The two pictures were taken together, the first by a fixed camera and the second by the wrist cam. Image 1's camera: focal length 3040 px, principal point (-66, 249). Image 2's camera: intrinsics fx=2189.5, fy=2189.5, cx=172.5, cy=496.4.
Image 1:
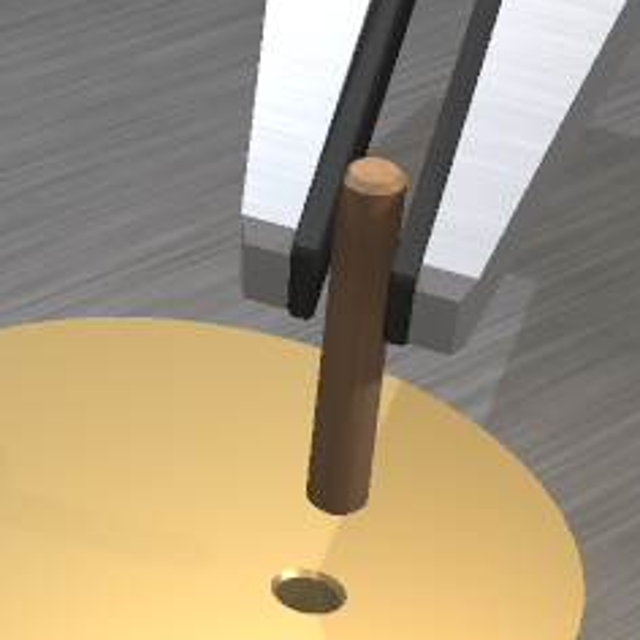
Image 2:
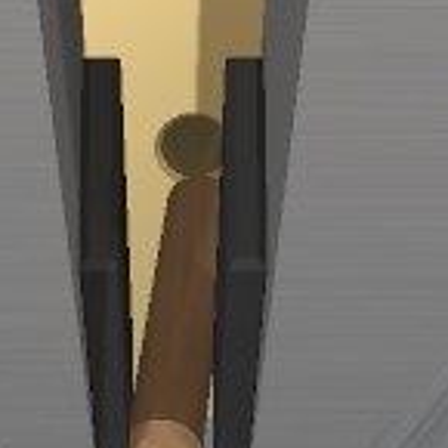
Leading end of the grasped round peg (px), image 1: (336, 501)
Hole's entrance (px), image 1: (308, 591)
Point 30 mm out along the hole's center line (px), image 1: (365, 294)
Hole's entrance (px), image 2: (194, 149)
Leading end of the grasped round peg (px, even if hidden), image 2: (201, 199)
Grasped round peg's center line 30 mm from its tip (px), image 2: (165, 431)
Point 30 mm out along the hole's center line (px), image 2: (181, 337)
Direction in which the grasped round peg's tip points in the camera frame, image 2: [0.09, -0.63, 0.77]
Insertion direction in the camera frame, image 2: [0.04, -0.57, 0.82]
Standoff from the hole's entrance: 9 mm
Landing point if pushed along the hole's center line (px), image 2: (204, 145)
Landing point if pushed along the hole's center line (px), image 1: (318, 591)
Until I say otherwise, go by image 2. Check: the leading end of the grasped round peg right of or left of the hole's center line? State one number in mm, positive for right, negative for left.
1
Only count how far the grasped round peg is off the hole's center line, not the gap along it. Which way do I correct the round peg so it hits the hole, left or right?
left
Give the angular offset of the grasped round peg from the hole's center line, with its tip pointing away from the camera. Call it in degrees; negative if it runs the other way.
-4
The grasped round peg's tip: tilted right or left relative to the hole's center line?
Right
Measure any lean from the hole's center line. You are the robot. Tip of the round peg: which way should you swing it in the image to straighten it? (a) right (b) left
b
